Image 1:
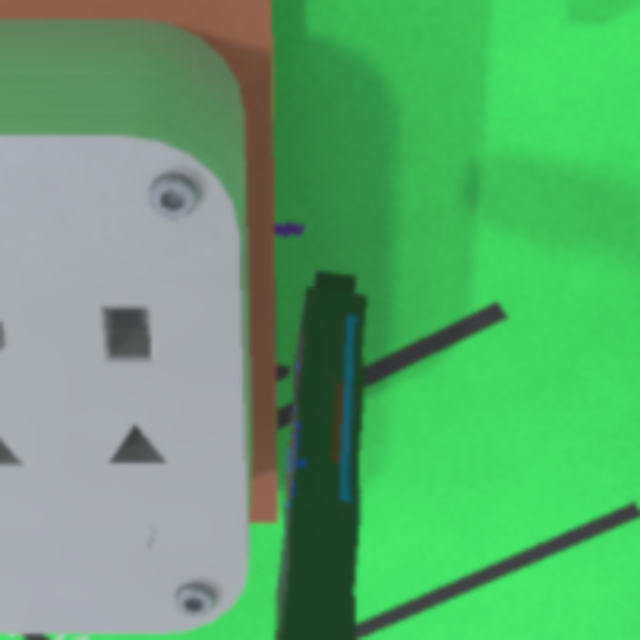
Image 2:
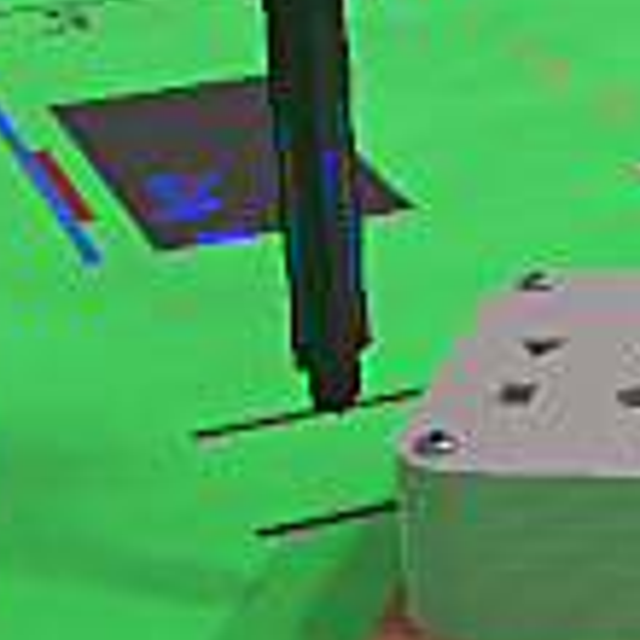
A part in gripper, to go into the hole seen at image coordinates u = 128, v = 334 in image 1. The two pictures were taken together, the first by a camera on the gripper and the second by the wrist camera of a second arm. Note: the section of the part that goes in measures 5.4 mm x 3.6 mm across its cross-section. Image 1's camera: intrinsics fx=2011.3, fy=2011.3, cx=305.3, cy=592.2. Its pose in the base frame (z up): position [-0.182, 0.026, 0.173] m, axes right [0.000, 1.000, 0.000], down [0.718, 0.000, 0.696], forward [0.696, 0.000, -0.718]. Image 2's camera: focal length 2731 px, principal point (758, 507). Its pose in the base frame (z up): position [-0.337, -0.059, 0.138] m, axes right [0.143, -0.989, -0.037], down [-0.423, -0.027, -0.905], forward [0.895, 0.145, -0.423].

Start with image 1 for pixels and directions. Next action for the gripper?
Swing the part's rear end 2° right and 2° away from the camera, pivoting on its tip. Twist it 7° counterclockwise, as seen from its rear end. Shift the part 1.81 cm left and 0.55 cm away from the camera. Then push it straight in.

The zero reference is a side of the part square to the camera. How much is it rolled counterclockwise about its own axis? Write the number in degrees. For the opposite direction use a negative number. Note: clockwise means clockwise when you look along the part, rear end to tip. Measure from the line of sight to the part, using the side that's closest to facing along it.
-5
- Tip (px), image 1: (331, 296)
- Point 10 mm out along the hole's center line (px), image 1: (121, 404)
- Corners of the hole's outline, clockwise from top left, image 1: (104, 308), (148, 308), (151, 359), (108, 359)
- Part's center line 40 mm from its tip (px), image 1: (315, 597)
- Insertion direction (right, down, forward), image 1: [0.00, -0.70, 0.72]
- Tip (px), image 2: (336, 403)
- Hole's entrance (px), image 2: (513, 393)
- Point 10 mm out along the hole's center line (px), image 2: (506, 306)
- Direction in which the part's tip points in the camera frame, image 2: [0.00, 0.89, 0.46]
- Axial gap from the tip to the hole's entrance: 0.03 cm
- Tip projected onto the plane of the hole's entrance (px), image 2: (337, 405)
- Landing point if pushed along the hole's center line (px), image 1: (331, 294)
